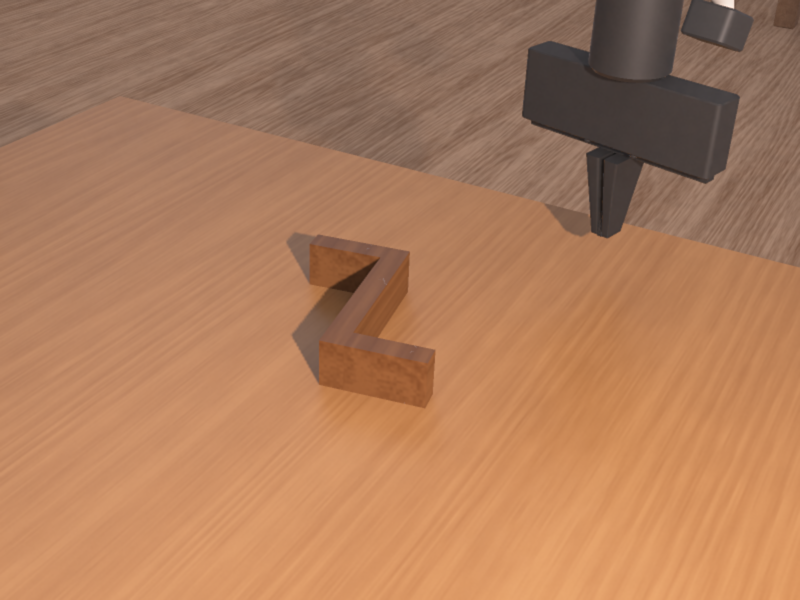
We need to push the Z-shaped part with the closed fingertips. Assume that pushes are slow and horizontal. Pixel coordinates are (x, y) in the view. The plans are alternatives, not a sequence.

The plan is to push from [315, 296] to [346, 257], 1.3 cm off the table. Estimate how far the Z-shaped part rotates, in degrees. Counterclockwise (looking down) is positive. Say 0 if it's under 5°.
-12

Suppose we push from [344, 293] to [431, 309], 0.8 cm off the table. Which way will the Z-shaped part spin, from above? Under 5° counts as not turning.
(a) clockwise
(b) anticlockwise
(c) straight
a

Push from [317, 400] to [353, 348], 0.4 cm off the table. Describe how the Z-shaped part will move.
It slides along with almost no turn.

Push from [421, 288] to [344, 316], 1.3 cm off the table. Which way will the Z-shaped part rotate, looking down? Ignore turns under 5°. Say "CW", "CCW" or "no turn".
CCW

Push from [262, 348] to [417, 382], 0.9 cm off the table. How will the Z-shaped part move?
It slides, and turns counterclockwise by about 40° (seen from above).

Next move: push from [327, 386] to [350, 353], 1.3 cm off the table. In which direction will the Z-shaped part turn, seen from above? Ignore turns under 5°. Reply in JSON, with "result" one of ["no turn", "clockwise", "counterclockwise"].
{"result": "no turn"}
